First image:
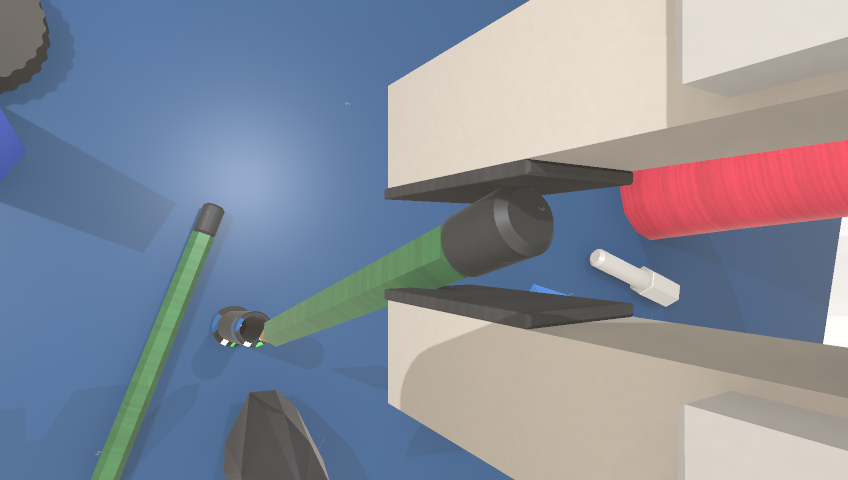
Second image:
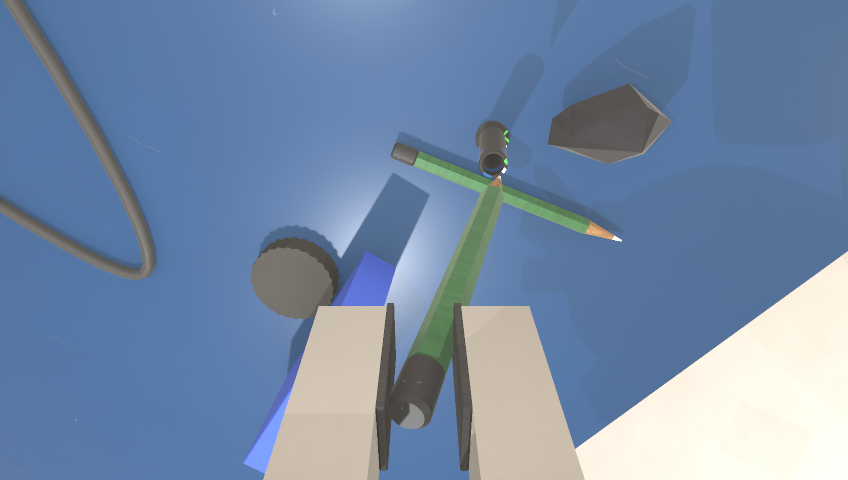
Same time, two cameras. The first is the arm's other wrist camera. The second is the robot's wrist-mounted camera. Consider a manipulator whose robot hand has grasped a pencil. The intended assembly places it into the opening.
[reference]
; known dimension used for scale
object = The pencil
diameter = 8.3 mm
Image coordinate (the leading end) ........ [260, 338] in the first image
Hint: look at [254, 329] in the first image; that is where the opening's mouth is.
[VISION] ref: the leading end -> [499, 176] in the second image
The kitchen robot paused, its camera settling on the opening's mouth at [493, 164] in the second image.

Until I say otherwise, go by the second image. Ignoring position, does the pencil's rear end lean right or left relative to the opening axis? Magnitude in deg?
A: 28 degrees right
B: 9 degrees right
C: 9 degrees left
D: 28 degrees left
C
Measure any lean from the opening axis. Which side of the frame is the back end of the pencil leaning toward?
Left
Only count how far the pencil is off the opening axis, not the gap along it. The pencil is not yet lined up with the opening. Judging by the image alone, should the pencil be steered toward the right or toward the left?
Toward the left
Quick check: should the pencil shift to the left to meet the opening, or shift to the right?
It should shift to the left.
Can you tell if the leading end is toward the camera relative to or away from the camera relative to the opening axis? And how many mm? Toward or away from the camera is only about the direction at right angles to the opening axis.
Away, 1.0 mm
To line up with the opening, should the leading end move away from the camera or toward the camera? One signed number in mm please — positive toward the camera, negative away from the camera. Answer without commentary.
1.0
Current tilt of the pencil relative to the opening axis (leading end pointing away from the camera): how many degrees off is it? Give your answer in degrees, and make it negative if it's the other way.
1
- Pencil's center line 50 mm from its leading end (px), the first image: [312, 315]
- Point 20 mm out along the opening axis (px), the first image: [269, 331]
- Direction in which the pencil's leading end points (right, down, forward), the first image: [-0.50, 0.27, 0.82]
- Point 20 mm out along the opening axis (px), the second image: [493, 182]
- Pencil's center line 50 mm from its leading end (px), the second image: [477, 233]
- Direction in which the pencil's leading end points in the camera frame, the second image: [0.26, -0.45, 0.86]
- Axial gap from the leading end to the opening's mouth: 11.5 mm
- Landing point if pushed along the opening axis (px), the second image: [499, 166]
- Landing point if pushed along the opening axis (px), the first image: [252, 337]
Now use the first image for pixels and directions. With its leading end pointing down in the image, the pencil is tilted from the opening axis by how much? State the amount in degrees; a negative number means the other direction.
9
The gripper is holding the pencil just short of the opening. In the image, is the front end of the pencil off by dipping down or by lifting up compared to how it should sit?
down
